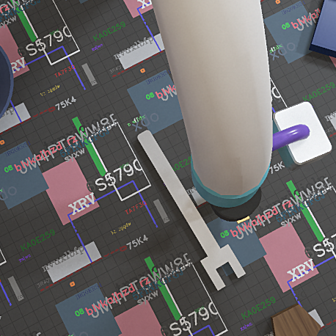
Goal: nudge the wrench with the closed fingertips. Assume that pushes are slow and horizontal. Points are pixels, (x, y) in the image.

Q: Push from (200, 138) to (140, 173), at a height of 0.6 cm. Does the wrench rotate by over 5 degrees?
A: Yes.
